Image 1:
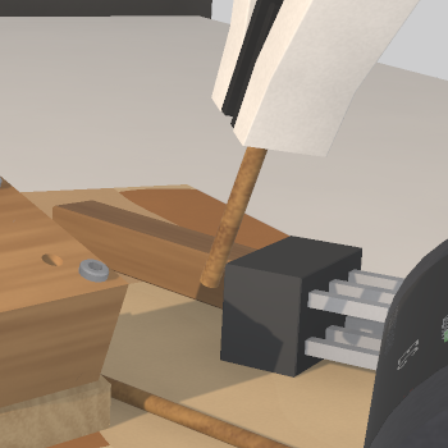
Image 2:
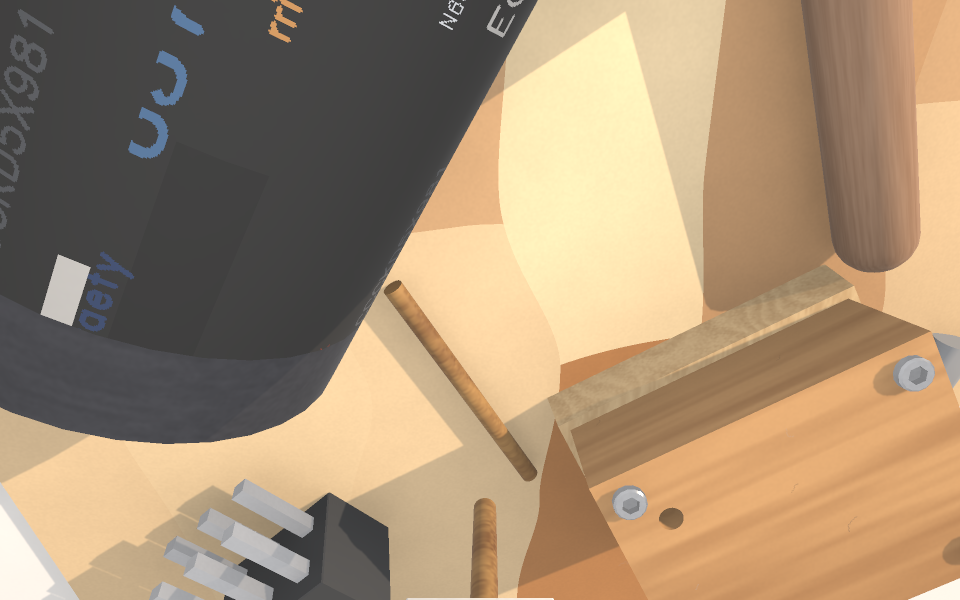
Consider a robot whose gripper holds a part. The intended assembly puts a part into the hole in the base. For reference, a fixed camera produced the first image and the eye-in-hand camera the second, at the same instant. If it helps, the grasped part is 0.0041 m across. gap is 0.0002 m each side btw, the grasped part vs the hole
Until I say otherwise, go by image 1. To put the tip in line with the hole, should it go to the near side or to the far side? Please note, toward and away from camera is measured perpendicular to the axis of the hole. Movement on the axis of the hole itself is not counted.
Near side
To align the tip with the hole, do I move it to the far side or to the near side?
Near side
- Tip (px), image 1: x=209, y=282
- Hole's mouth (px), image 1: x=52, y=259
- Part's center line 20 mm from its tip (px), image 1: x=237, y=202
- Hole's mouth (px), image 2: x=671, y=518
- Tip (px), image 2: x=484, y=508
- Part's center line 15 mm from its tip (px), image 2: x=484, y=558
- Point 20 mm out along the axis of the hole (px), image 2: x=709, y=592
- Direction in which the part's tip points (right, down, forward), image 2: [0.01, -0.22, 0.98]
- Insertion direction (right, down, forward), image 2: [0.01, -0.23, 0.97]
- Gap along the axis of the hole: 0.2 mm
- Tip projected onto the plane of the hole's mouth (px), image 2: x=484, y=507
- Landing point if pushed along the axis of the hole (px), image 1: x=208, y=283
